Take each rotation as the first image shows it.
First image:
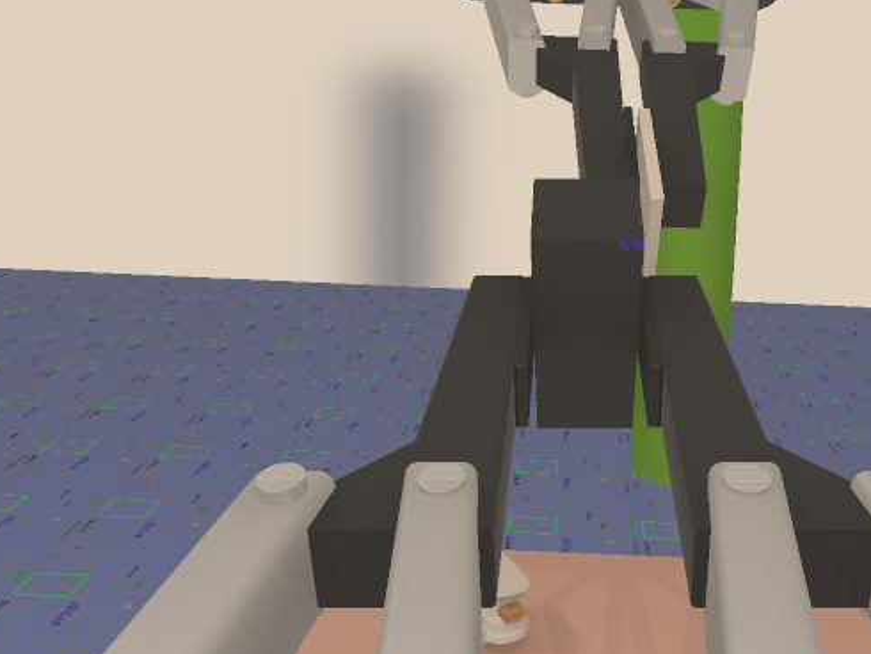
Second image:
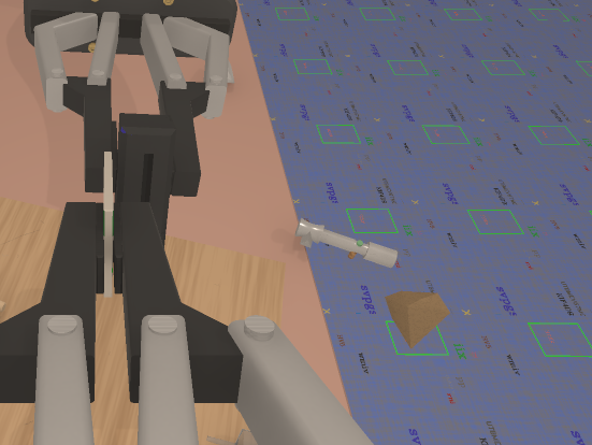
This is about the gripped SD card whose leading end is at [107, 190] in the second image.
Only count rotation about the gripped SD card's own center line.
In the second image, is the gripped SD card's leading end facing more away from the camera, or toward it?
away

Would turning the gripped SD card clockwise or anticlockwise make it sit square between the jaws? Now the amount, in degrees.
0°
